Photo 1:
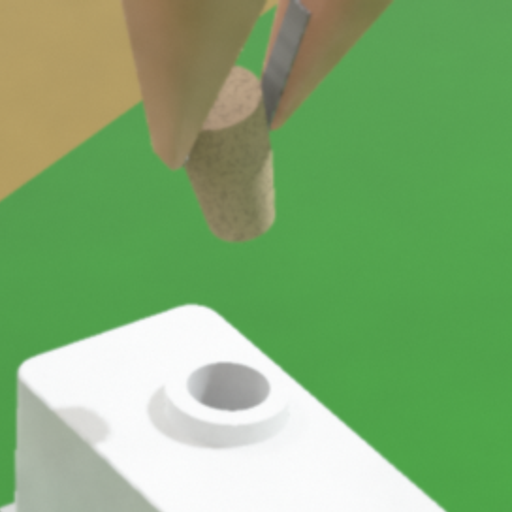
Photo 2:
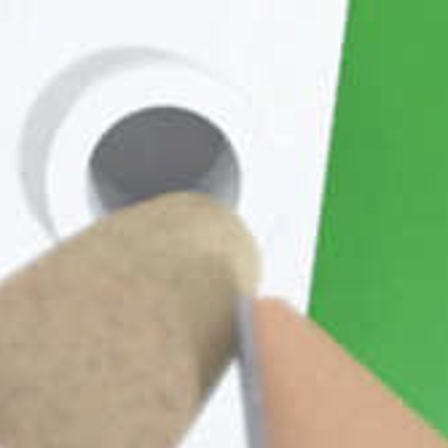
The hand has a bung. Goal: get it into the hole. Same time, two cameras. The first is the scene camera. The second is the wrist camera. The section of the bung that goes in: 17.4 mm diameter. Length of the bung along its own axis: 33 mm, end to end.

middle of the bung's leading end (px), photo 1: (241, 217)
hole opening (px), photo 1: (228, 386)
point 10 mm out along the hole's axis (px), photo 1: (231, 347)
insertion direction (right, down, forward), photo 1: [-0.11, 0.78, 0.62]
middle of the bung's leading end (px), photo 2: (189, 266)
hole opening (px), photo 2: (163, 183)
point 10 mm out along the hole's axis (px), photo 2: (166, 202)
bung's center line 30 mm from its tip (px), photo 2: (89, 365)
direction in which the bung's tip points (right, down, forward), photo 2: [0.29, -0.30, 0.91]
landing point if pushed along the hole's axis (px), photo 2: (172, 175)
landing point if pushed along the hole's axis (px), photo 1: (229, 382)

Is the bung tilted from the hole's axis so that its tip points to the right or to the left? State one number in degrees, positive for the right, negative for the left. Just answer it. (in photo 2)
17

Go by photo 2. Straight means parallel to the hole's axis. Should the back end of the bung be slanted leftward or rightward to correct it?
It should be slanted rightward.

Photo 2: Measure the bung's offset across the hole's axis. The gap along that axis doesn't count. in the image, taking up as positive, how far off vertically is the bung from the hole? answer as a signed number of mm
+0.9 mm

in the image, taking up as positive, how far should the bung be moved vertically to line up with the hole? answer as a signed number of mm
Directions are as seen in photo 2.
-0.9 mm

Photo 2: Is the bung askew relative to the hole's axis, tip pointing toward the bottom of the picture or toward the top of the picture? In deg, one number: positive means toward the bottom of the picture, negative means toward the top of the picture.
-1

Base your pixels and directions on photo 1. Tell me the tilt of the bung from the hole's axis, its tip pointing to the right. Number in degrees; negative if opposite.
12

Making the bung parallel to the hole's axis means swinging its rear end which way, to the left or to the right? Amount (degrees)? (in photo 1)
right, 12°
